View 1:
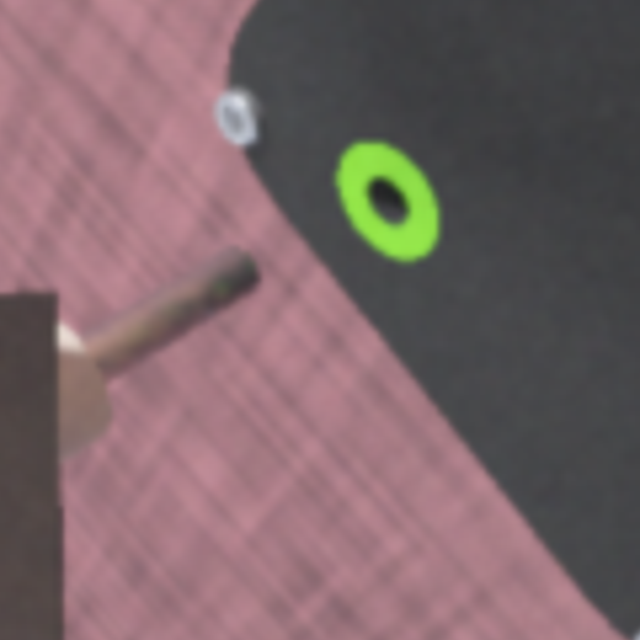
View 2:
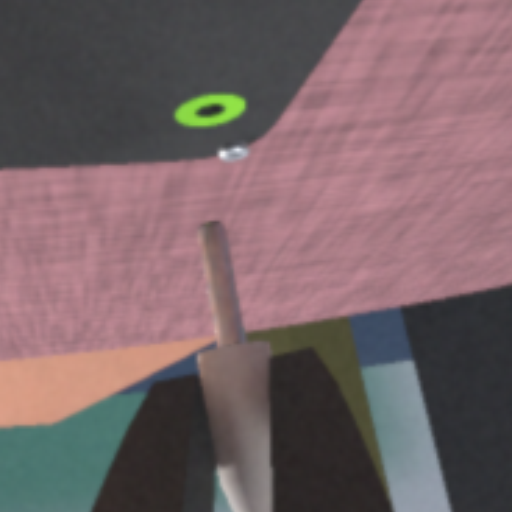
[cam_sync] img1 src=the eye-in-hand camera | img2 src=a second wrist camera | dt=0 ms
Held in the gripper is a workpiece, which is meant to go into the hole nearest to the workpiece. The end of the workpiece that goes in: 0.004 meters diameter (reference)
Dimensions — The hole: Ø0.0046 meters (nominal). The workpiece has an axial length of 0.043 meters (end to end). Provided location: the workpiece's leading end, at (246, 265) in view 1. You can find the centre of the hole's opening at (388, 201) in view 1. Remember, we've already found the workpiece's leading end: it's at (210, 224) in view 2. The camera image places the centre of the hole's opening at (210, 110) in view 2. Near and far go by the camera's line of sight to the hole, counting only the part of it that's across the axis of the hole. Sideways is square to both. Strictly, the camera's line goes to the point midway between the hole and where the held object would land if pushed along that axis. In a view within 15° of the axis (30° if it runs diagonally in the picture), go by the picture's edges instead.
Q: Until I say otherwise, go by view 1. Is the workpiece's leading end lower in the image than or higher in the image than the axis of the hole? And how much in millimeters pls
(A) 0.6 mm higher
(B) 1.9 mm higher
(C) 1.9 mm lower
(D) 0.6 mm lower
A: B
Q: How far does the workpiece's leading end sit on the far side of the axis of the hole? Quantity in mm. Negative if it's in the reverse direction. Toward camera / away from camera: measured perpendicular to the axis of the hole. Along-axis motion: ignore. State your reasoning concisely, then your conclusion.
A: View 1: tip at (246, 265), hole at (388, 201)
View 2: tip at (210, 224), hole at (210, 110)
Let g be the gap along the axis, d the offset away from view 1's camera, and s the offset downward in view 1
s ≈ -1.9 mm
In view 1 it looks 11.4 mm out along the axis: 0.77 g + 0.64 d + 0.01 s = 11.4
In view 2 it looks -2.9 mm across the axis (right is positive): 0.89 d + 0.45 s = -2.9
Solving: g = 16.7 mm, d = -2.3 mm
Answer: -2.3
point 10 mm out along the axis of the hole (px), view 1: (305, 256)
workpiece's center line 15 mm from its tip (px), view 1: (96, 358)
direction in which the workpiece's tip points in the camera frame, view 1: [0.74, -0.40, 0.54]
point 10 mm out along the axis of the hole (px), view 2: (222, 173)
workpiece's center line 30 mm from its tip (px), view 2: (249, 437)
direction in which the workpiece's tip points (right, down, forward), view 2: [-0.20, -0.86, 0.46]
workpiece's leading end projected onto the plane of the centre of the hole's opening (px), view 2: (191, 115)
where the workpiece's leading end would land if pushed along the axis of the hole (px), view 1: (390, 170)
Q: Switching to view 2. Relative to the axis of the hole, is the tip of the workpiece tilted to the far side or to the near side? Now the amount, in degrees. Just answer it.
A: near side, 1°
